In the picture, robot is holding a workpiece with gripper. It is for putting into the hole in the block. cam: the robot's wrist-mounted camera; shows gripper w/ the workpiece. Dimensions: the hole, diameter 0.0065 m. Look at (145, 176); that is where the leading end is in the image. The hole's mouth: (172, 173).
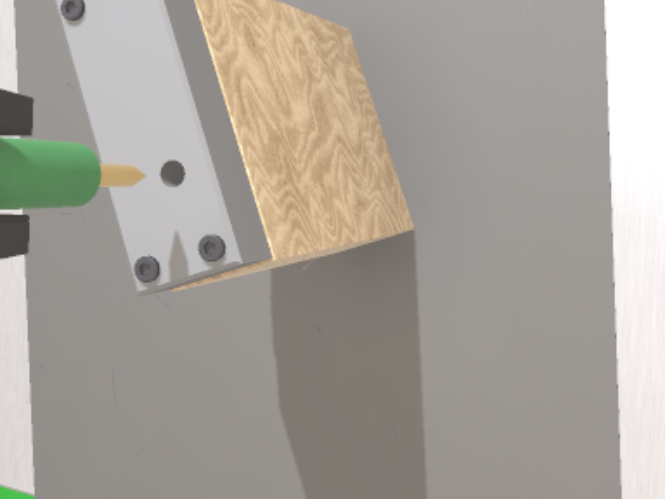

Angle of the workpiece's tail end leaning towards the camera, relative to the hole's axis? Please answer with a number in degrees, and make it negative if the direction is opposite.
-1
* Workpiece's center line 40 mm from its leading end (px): (37, 174)
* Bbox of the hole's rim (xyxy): [160, 160, 184, 187]
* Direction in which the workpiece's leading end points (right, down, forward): [0.46, -0.01, 0.89]
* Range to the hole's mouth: 20.8 cm
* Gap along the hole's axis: 13.1 mm
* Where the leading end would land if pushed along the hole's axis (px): (171, 176)
